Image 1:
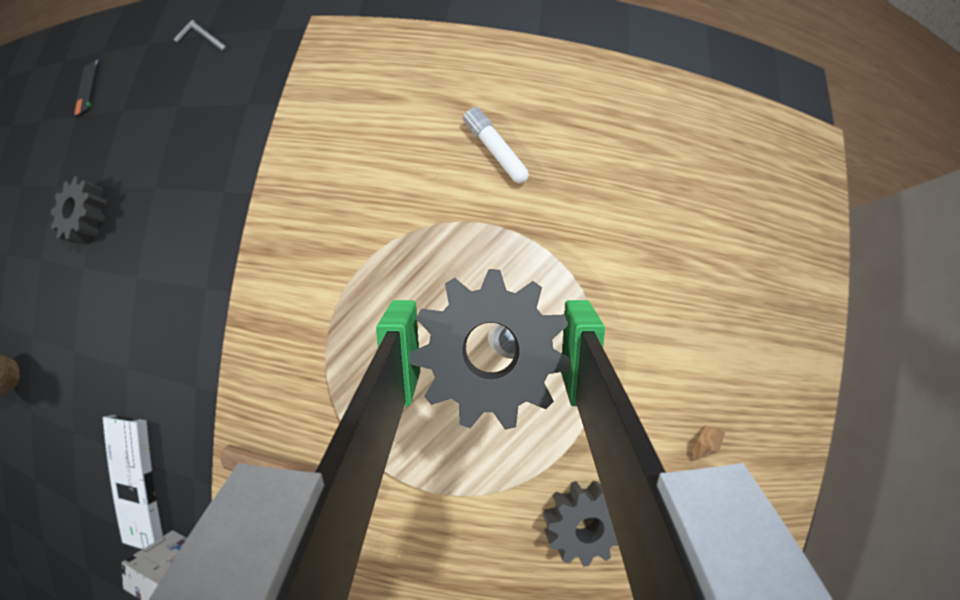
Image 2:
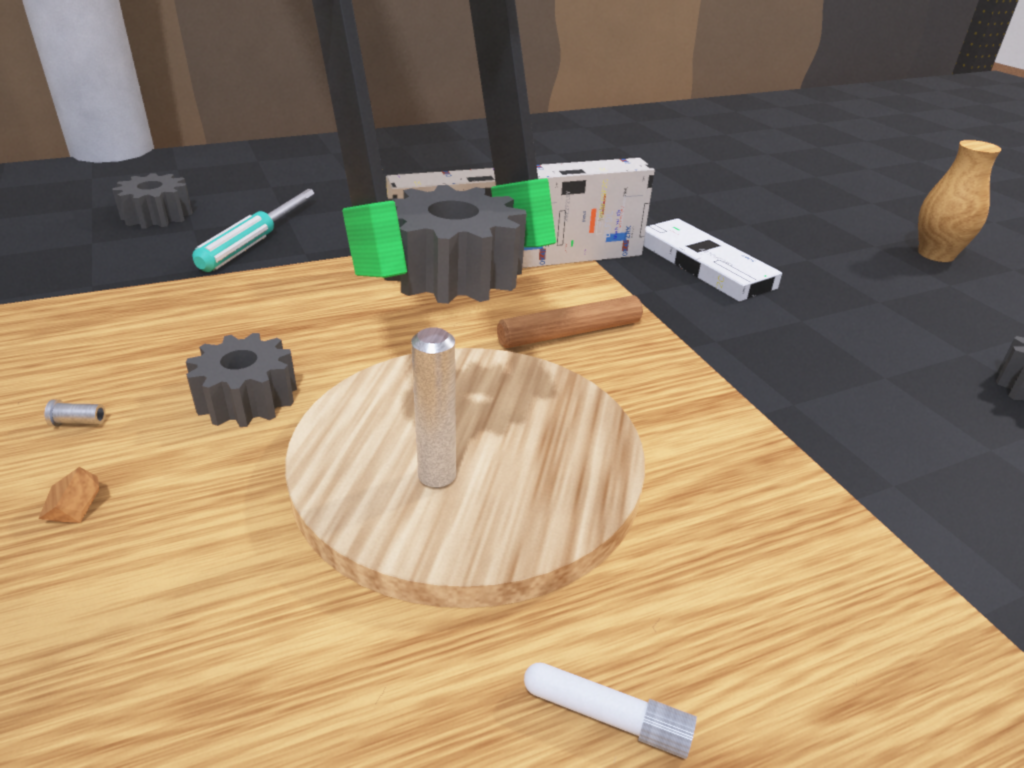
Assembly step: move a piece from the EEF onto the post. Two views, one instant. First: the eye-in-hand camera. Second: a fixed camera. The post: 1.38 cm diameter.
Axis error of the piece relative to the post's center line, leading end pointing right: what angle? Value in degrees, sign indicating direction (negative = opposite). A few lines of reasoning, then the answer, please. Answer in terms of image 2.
Leading end at (452, 270)
10 mm back along its center line: (452, 240)
If it were straight, that would be at (452, 240)
The difference has a component of 0.9 px right
At about 3.37 px/mm, that's 0.9 / 3.37 = 0.3 mm
Its rear end leans asin(0.3 / 10) = 2° that way, so its leading end points left
Answer: -2
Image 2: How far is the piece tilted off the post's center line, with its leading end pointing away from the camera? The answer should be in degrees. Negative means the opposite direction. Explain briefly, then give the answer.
If it were straight, the piece would be seen about 63° from end-on
It's seen about 64° from end-on
Its rear end leans 64 - 63 = 1° away from the camera, so its leading end points towards the camera
Answer: -1
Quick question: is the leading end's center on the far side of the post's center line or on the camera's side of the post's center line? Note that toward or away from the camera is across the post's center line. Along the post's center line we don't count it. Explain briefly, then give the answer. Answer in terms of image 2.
Leading end at (452, 270), post at (433, 335)
Gap along the axis ≈ 19.6 mm
Pushed straight on, it lands at (453, 326)
Its miss has a component of 9.2 px away from the camera
Scale that way ≈ 1.65 px/mm
Offset = 9.2 / 1.65 = 5.6 mm
Answer: far side
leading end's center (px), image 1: (490, 347)
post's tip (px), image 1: (512, 339)
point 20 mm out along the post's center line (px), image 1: (518, 340)
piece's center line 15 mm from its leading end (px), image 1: (490, 349)
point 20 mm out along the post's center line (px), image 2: (431, 278)
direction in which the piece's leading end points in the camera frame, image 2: [-0.06, 0.83, 0.56]
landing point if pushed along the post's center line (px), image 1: (488, 345)
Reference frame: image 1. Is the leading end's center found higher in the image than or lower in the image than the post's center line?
lower
